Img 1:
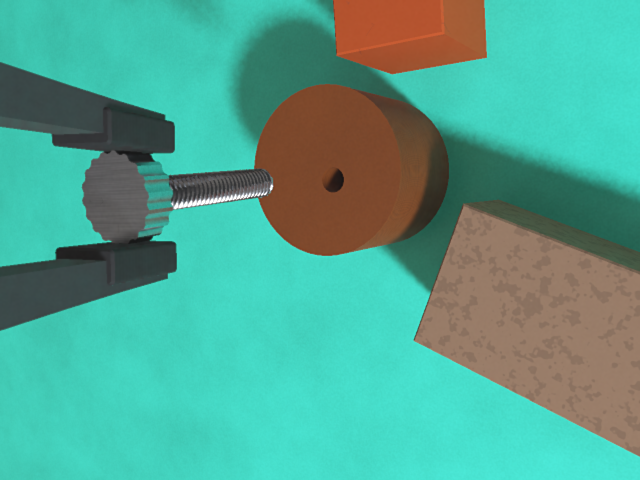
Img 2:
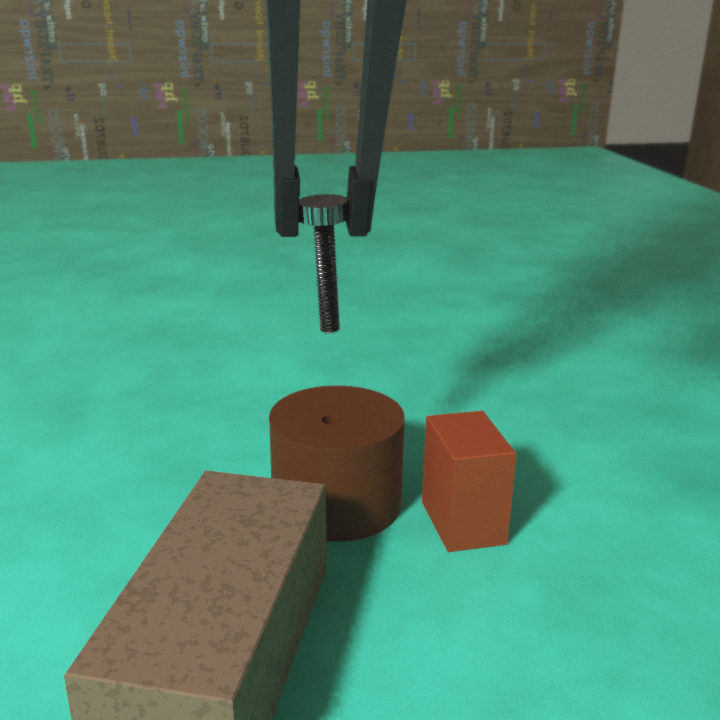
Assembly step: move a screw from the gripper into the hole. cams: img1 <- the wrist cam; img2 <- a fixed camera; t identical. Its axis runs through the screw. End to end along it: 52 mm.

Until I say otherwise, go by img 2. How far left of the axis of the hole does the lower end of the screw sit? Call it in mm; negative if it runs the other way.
+0.5

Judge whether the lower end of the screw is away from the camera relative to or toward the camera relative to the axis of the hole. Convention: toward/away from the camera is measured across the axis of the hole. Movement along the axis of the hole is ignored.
toward

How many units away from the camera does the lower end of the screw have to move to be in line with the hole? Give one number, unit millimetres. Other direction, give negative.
+1.0

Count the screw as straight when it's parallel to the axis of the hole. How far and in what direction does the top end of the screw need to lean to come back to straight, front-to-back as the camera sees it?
2° away from the camera

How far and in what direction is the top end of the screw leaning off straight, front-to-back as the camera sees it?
2° toward the camera
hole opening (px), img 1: [332, 179]
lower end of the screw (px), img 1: [261, 182]
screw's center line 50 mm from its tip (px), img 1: [120, 197]
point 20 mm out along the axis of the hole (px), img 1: [299, 180]
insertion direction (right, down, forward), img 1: [0.51, -0.09, 0.86]
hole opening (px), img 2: [331, 419]
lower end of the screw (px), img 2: [330, 329]
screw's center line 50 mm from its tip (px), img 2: [322, 204]
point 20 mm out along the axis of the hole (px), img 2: [331, 375]
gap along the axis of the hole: 40.3 mm
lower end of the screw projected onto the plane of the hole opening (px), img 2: [330, 420]
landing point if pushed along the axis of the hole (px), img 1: [335, 181]
